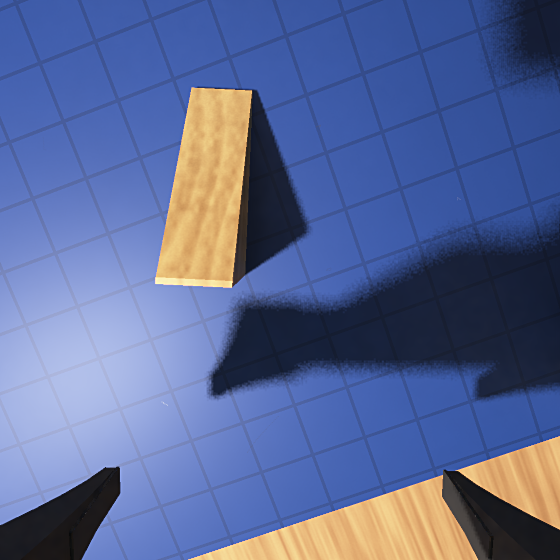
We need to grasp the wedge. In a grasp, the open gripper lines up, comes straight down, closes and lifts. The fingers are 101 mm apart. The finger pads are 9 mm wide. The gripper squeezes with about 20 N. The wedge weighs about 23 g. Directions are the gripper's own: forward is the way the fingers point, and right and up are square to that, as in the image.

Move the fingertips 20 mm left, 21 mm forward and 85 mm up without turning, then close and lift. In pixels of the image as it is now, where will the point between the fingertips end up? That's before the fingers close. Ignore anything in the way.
[223, 212]

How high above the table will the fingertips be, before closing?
22 mm

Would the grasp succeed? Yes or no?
Yes

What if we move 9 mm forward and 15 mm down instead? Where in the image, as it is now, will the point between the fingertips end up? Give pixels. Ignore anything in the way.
[280, 504]
